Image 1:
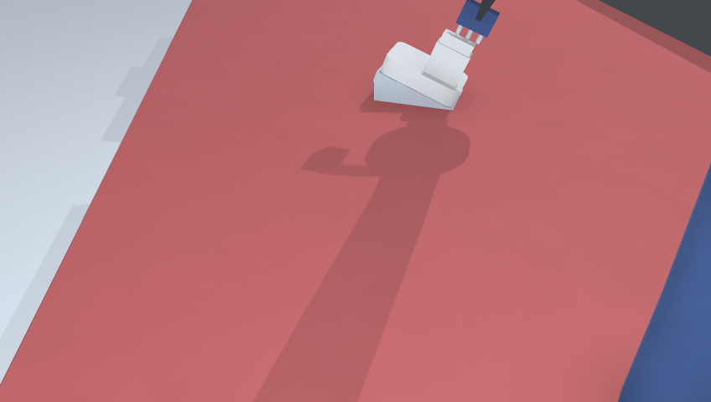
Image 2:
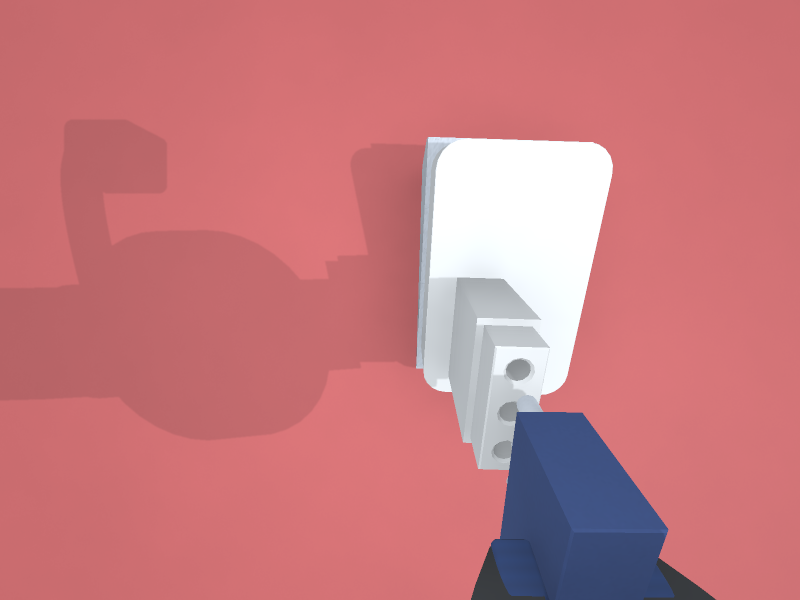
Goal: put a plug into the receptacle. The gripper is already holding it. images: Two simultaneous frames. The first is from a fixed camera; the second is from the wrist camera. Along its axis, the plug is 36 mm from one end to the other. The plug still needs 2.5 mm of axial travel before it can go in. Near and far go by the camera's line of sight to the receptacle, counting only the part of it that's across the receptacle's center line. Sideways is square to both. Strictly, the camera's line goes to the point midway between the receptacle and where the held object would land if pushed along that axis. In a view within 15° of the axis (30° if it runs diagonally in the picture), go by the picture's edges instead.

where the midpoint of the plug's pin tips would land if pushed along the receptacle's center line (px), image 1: (466, 40)
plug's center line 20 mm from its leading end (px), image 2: (552, 518)
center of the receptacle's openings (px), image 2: (512, 413)
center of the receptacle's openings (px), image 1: (460, 37)
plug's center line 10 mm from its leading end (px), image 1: (471, 29)
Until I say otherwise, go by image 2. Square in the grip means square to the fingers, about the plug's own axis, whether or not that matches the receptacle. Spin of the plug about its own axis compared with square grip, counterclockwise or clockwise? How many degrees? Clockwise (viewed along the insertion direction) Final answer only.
0.0°
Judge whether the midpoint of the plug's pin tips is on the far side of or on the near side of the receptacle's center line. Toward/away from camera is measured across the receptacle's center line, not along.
far side
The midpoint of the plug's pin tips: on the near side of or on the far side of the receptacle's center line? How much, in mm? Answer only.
7.4 mm to the far side
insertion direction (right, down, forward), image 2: [0.01, -0.34, 0.94]
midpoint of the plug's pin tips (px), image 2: (520, 444)
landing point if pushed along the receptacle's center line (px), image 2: (517, 437)
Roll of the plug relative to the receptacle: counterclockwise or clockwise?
counterclockwise
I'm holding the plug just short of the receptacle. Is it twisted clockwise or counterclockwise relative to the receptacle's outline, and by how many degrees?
Counterclockwise, 1.9 degrees.
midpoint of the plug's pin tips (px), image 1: (467, 37)
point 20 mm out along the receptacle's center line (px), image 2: (541, 480)
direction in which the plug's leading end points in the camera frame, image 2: [0.01, -0.34, 0.94]
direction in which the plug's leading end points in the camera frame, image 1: [-0.32, 0.69, 0.65]
